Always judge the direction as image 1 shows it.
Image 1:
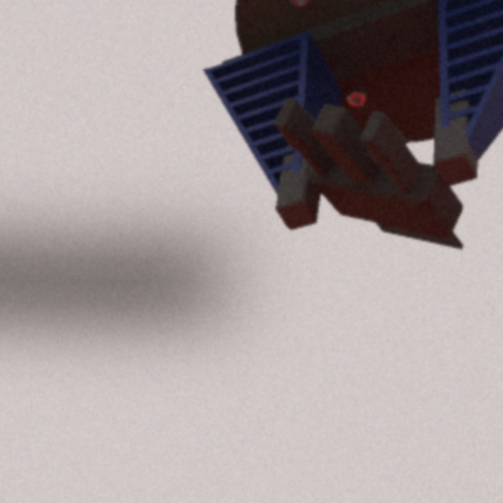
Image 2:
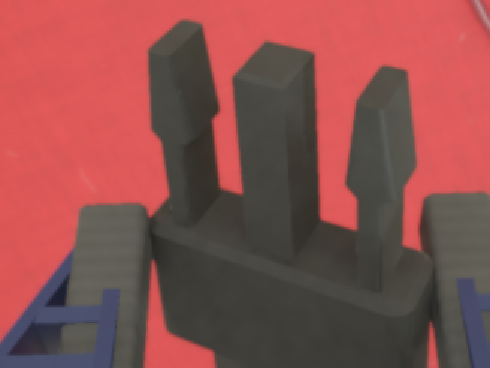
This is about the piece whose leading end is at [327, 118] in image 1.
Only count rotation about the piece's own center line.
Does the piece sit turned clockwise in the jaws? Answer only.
Yes
